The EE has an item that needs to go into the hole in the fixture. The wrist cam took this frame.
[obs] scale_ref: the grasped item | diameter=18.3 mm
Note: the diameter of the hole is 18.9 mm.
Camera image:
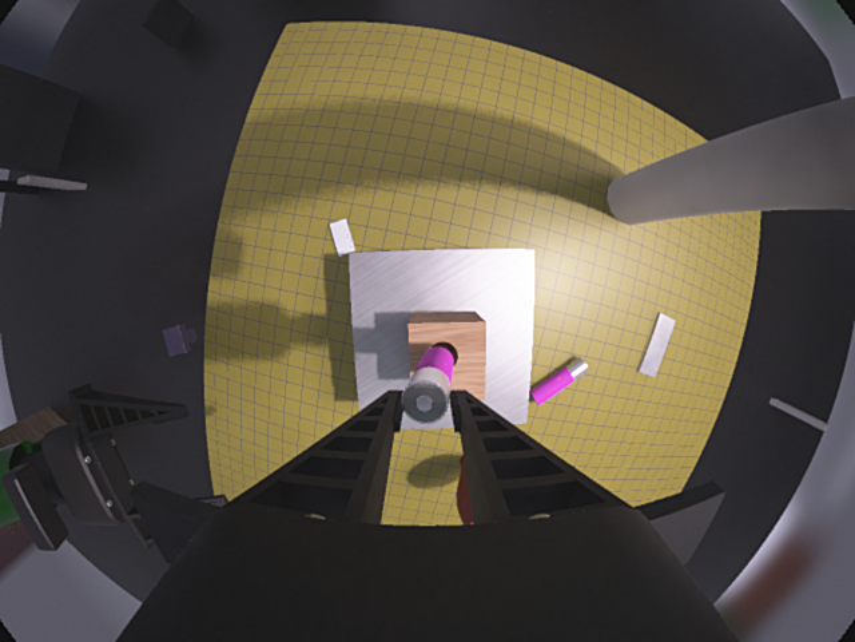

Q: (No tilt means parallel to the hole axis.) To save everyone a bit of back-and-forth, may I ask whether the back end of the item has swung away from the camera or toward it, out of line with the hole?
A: Toward

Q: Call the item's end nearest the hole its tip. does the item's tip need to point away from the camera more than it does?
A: no

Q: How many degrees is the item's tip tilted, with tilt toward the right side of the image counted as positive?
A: 6°

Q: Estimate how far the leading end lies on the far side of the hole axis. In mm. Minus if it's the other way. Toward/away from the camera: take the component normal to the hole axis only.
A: 0.1

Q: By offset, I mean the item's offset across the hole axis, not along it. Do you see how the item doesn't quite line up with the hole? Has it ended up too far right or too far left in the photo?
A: It's ended up too far left.

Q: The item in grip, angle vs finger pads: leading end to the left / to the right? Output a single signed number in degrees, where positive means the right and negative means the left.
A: 6

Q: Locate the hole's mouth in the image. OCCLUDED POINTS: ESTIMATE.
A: [442, 356]

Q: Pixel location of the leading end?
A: [437, 362]

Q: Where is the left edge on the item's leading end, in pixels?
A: [422, 364]

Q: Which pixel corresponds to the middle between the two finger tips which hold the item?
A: [427, 395]

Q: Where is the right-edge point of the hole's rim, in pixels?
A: [457, 354]

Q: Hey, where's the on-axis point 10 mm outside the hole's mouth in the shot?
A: [443, 361]

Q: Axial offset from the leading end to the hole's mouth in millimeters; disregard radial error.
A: Can't tell exactly from this far: about 4 to 25 mm. A closer look would help.

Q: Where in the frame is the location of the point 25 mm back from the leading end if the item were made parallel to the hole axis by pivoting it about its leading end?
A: [439, 376]

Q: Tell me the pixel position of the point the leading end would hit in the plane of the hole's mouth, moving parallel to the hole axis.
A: [437, 357]
